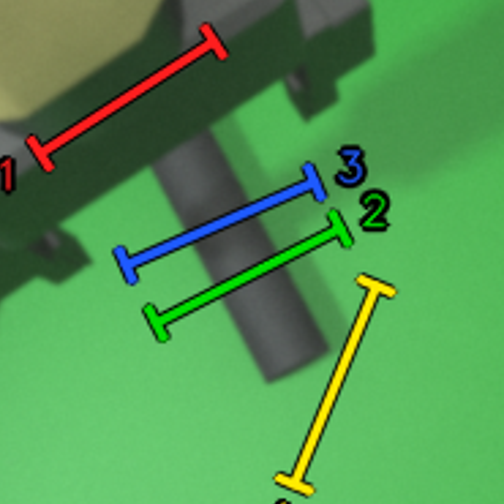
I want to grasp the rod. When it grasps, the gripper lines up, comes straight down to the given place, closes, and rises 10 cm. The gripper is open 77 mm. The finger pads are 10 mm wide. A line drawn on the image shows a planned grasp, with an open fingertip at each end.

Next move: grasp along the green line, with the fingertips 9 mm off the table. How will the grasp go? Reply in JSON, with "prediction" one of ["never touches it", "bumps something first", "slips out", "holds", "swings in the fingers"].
{"prediction": "holds"}
